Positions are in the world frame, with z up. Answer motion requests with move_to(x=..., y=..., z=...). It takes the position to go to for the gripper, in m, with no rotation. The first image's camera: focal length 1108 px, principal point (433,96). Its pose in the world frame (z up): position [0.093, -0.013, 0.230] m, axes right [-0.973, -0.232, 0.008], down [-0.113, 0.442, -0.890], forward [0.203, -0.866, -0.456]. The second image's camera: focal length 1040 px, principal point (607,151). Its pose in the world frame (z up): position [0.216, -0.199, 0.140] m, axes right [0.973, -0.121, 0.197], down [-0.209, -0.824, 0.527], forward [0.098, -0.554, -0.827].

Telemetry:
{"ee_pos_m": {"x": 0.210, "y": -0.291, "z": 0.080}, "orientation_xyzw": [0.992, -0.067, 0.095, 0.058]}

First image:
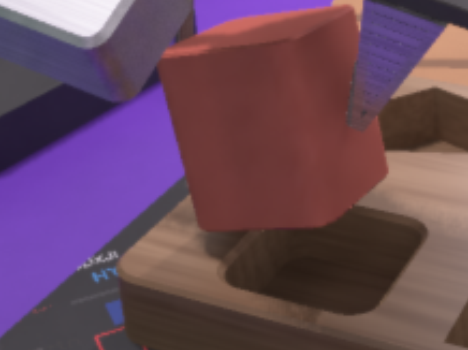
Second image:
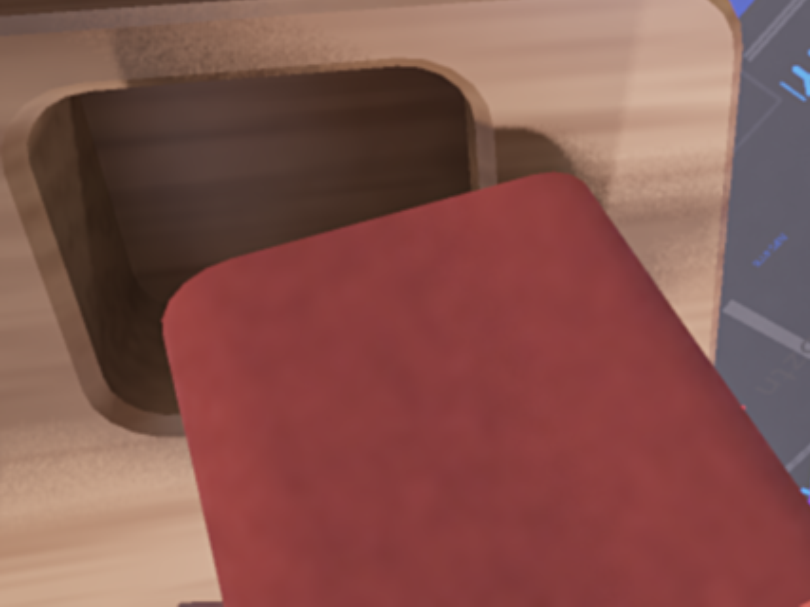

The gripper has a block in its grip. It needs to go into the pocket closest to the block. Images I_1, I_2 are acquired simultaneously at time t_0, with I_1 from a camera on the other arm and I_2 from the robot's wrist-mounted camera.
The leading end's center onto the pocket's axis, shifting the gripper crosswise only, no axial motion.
move_to(x=0.198, y=-0.281, z=0.080)
